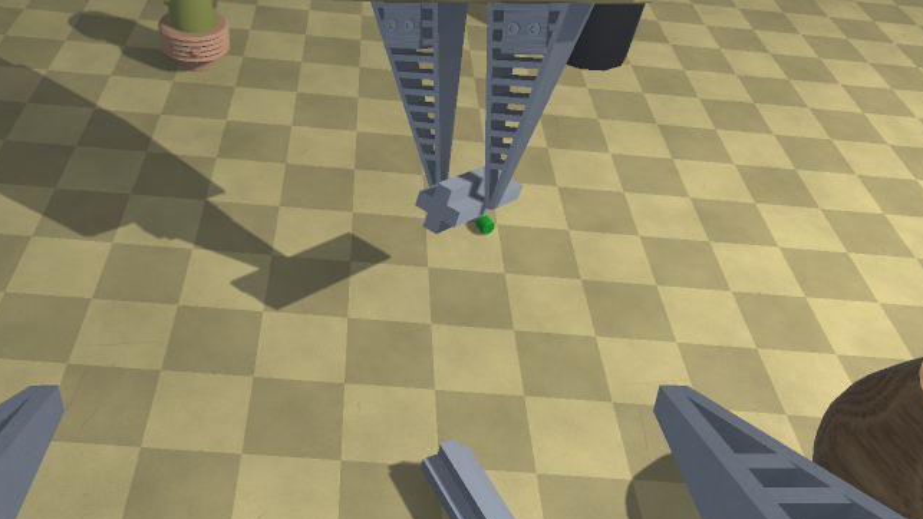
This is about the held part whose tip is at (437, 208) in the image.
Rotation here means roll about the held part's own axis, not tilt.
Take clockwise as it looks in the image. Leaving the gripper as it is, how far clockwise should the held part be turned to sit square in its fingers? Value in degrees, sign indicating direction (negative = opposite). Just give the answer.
-18
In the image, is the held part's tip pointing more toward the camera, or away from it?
Toward
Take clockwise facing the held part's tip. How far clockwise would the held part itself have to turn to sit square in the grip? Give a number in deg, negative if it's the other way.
-18
